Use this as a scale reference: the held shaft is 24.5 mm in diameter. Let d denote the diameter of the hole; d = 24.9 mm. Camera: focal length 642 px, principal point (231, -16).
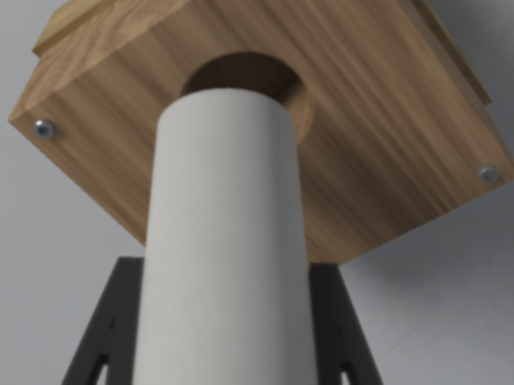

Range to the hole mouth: 12.8 cm
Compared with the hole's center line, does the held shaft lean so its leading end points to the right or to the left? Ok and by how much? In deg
Left, 1 deg
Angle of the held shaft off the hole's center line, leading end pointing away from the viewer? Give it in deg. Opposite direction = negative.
-17
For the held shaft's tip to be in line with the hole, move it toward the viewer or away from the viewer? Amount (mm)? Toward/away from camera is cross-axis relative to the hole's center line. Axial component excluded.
Away, 3.0 mm
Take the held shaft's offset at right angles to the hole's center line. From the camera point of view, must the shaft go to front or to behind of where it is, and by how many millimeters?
To behind, 3.0 mm
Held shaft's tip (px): (226, 131)
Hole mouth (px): (246, 109)
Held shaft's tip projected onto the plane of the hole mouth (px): (227, 96)
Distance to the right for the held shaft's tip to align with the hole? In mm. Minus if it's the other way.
3.7
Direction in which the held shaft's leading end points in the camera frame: [0.00, -0.68, 0.74]
